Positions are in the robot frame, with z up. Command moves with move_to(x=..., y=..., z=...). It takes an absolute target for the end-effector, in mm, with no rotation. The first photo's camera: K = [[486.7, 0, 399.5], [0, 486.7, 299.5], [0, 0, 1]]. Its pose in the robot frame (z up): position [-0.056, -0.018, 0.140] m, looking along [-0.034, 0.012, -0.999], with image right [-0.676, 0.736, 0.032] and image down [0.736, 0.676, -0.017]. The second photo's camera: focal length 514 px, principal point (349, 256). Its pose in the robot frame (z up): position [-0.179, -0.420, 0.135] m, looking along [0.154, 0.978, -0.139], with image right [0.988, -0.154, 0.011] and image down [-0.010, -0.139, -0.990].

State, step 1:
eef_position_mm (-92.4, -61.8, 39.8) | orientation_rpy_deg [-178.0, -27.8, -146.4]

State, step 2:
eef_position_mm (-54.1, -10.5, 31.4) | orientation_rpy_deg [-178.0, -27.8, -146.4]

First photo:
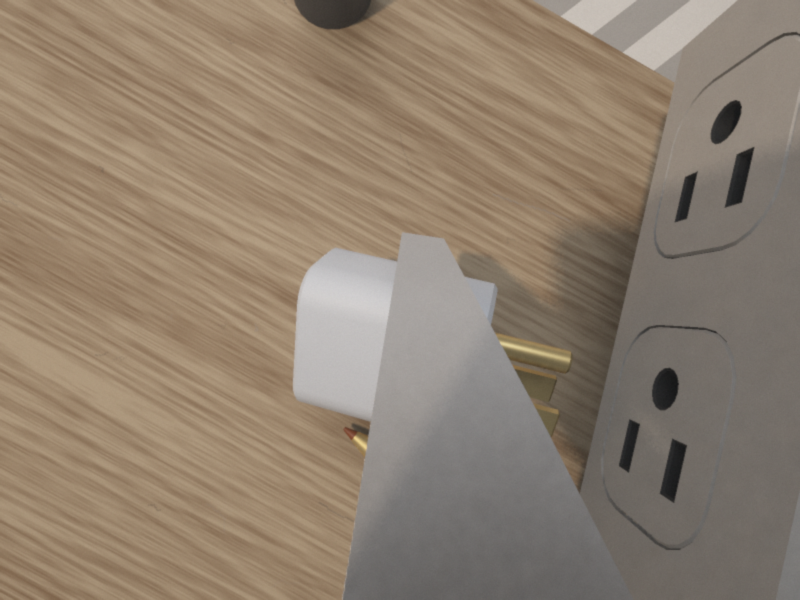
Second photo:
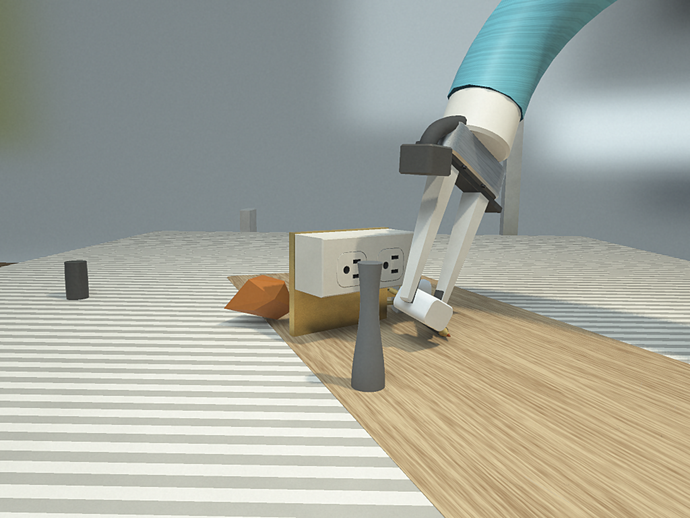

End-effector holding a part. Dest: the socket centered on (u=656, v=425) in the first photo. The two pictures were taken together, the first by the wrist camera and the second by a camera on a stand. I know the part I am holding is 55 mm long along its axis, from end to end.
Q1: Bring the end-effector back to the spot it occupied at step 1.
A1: move_to(x=-92.4, y=-61.8, z=39.8)

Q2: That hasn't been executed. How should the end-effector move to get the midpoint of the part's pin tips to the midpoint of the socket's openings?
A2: move_to(x=-56.8, y=-4.1, z=55.0)
